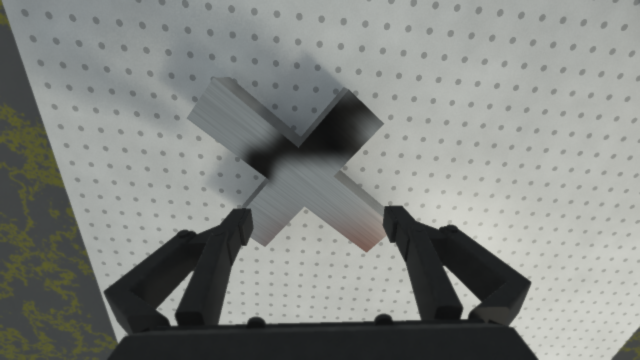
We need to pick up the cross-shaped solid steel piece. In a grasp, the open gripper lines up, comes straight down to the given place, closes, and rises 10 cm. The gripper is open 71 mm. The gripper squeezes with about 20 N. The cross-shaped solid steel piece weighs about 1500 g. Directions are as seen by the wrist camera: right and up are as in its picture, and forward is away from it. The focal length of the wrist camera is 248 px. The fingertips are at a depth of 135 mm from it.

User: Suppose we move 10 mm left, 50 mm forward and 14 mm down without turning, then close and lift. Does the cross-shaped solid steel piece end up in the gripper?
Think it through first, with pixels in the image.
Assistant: Open fingertips: (256, 226) and (352, 224)
Their height above the table: 17 mm
Way in: a finger hits the cross-shaped solid steel piece at (355, 226).
Answer: No

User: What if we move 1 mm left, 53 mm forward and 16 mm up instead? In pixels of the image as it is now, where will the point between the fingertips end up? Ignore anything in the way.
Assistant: (317, 185)

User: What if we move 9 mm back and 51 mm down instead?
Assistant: (318, 320)
